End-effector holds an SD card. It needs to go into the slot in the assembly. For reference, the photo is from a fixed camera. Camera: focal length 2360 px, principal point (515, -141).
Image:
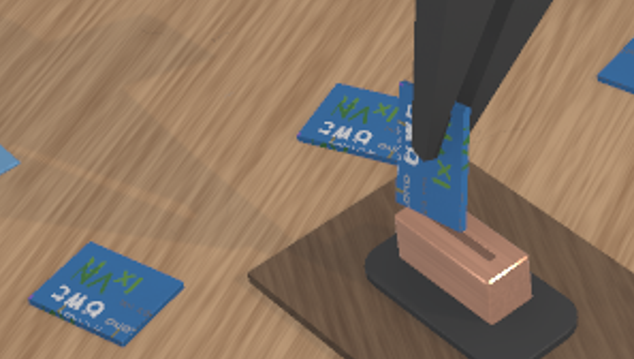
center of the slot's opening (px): (460, 234)
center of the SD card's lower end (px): (430, 216)
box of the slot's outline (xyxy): [424, 209, 496, 260]
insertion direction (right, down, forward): [0.07, 0.83, 0.55]
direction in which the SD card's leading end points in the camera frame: [-0.04, 0.97, 0.25]
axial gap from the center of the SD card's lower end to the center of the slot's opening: 4.4 mm
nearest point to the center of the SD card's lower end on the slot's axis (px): (458, 221)
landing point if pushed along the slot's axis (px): (432, 229)
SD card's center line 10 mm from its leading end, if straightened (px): (426, 185)
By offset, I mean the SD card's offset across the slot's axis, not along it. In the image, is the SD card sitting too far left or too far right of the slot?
Left
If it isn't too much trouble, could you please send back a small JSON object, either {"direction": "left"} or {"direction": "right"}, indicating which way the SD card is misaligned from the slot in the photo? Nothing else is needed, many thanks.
{"direction": "left"}
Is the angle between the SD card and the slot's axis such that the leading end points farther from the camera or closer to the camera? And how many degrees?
closer, 18 degrees
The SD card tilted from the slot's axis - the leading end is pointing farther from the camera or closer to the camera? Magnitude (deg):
closer, 18 degrees
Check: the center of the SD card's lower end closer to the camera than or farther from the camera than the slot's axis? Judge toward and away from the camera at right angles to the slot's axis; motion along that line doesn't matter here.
farther
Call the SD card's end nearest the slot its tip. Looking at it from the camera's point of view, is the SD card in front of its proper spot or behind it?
behind
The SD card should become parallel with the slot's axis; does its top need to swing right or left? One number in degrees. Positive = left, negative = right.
8
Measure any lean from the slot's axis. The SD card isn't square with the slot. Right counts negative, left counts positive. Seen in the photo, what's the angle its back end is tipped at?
-8°
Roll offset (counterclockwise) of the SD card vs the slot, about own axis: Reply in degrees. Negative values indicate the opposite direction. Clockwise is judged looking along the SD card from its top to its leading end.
1
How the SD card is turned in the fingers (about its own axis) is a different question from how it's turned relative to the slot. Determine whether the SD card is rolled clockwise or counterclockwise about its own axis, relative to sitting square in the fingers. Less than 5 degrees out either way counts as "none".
none
